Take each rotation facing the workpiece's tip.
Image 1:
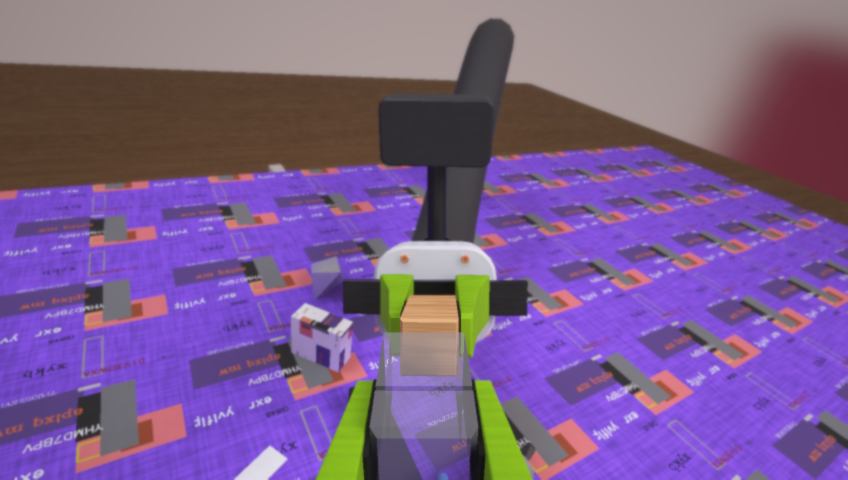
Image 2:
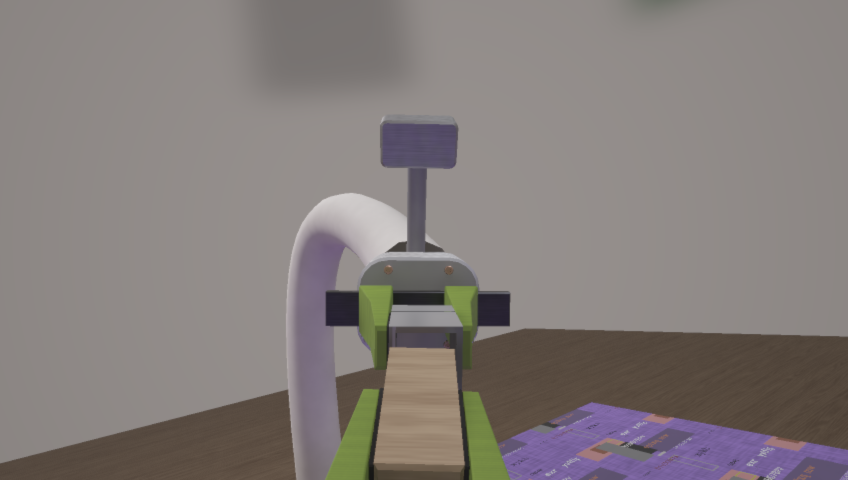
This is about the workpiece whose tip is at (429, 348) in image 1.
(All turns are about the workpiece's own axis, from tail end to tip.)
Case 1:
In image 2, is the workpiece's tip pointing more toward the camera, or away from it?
Away
